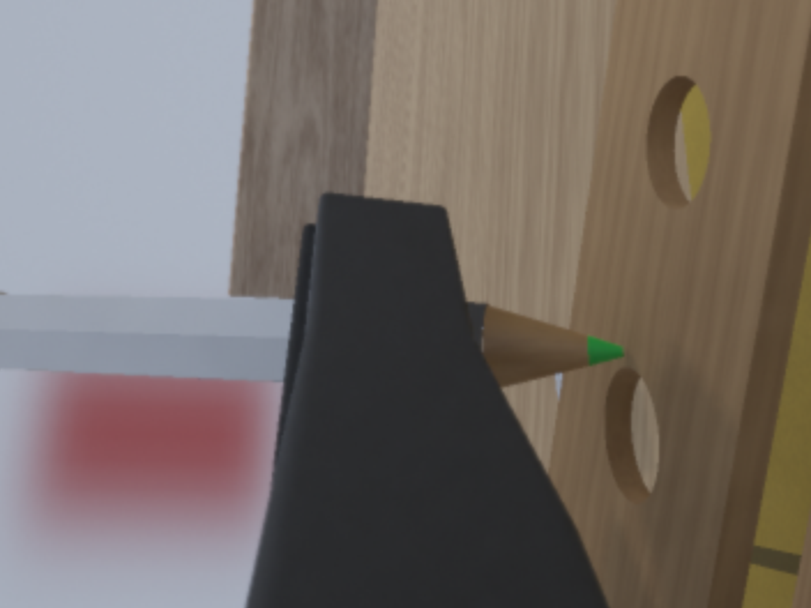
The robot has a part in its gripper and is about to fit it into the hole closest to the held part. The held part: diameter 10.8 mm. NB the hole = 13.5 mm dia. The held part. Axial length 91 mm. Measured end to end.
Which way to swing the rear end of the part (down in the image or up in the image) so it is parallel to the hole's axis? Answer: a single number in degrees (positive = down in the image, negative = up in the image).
0
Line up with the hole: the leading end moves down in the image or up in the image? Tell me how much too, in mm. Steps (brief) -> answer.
Leading end at x=623, y=351, hole at x=629, y=433
Gap along the axis ≈ 0.4 mm
Pushed straight in, it lands at x=626, y=351
Its miss has a component of 81.8 px up in the image
Scale that way ≈ 9.86 px/mm
Offset = 81.8 / 9.86 = 8.3 mm
So: down, 8.3 mm
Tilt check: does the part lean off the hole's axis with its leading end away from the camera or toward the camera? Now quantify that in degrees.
toward, 26°
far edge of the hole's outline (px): x=604, y=430
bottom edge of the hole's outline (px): x=633, y=503
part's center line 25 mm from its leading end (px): x=403, y=344
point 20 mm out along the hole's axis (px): x=447, y=428
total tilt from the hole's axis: 26°
